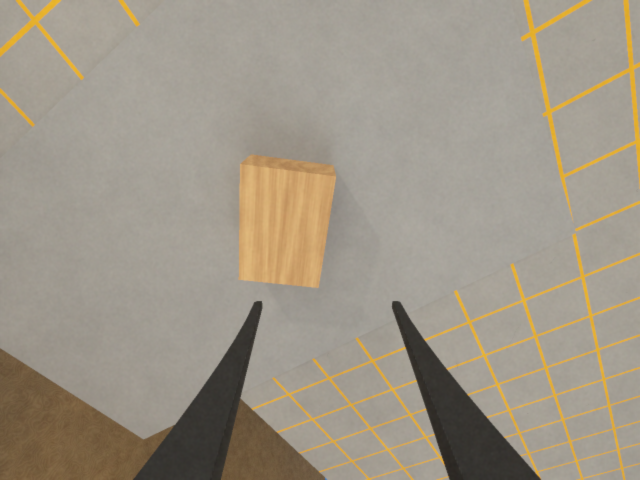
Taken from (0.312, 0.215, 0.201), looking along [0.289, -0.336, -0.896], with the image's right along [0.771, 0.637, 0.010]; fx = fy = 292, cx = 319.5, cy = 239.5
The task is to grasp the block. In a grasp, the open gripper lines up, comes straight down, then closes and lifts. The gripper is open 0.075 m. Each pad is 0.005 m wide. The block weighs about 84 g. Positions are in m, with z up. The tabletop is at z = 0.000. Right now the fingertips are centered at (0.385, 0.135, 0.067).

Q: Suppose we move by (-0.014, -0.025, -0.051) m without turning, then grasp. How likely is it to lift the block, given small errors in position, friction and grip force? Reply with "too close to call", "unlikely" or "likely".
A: too close to call

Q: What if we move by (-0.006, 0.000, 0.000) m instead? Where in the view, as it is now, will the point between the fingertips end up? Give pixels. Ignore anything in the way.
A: (319, 298)

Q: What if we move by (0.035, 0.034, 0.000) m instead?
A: (412, 297)

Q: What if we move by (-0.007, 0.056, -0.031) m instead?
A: (376, 206)

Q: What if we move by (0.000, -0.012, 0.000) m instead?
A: (315, 316)

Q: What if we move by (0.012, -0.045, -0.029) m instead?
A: (299, 324)

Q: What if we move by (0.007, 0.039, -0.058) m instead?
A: (366, 223)

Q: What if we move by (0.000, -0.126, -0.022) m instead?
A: (223, 384)

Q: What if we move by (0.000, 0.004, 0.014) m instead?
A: (332, 316)
